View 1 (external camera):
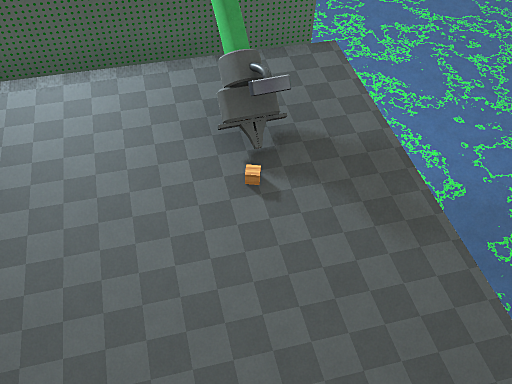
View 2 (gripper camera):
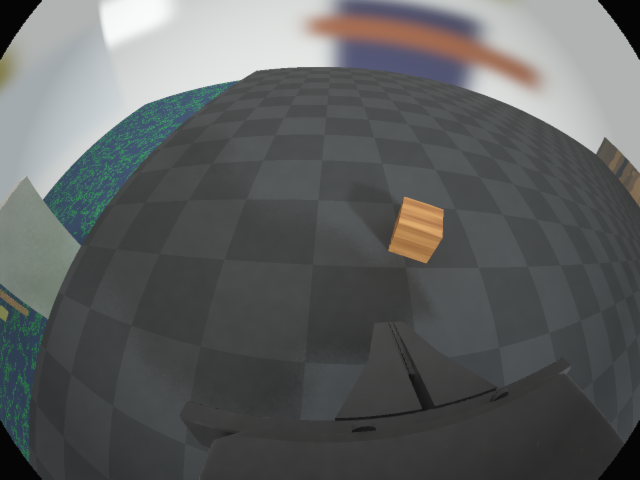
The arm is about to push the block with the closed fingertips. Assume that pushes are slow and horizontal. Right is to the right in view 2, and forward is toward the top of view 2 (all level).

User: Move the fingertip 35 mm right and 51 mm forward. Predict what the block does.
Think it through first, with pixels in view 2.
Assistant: The push goes from (386, 333) to (432, 233).
In view 2, it goes mostly up.
The center of mass is at (416, 230).
The push's line passes right of the center of mass.
Pushing up, right of the center of mass, turns it counterclockwise.
Answer: It slides, and turns counterclockwise by about 45° (seen from above).

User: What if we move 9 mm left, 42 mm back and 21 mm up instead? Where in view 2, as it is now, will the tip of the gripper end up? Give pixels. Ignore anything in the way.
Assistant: (385, 455)

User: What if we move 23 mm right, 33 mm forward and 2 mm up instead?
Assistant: (423, 259)

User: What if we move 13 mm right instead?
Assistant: (416, 330)
